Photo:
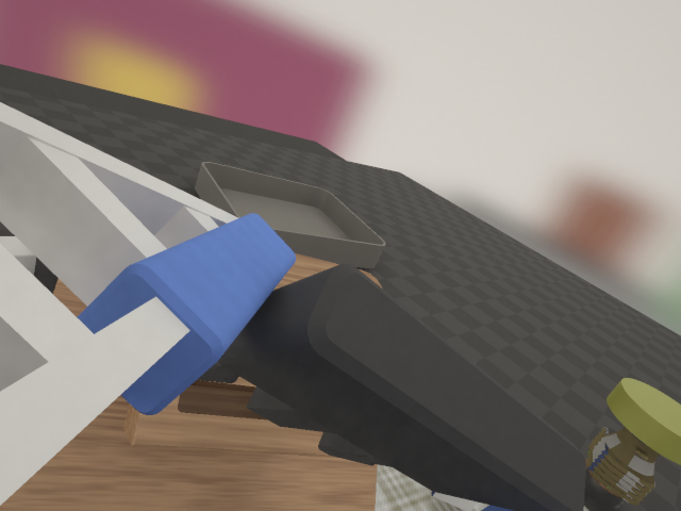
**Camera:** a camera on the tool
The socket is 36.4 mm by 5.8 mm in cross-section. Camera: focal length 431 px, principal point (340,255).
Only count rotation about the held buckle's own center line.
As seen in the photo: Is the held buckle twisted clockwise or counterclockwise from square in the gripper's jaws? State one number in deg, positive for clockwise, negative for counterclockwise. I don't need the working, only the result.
-16
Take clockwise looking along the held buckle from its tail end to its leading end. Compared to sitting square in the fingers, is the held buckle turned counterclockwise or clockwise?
counterclockwise
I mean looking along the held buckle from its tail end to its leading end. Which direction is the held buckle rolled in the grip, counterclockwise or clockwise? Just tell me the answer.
counterclockwise
